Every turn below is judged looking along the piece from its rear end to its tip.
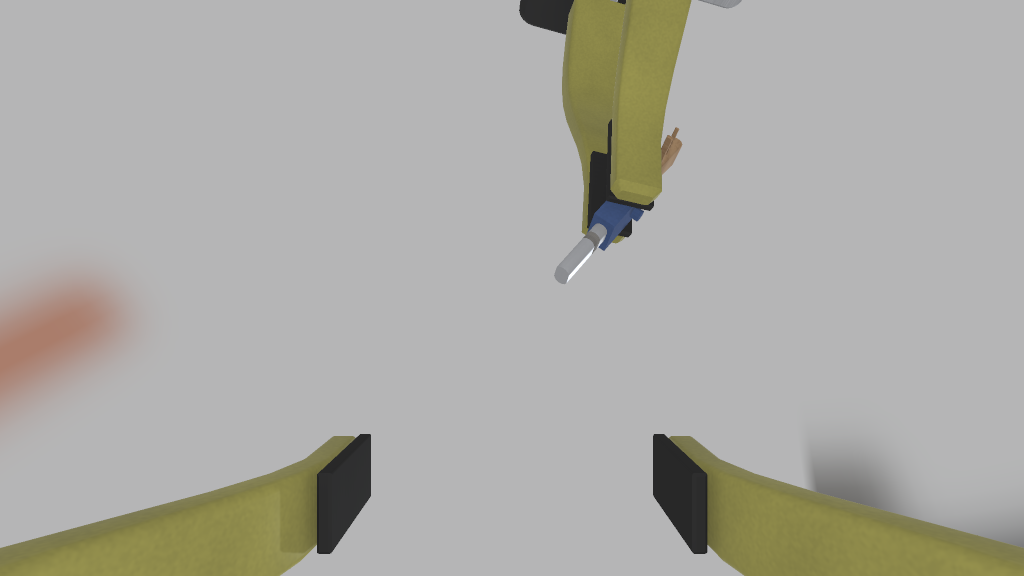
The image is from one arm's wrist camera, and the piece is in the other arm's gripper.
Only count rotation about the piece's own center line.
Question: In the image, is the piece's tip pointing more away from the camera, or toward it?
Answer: Toward
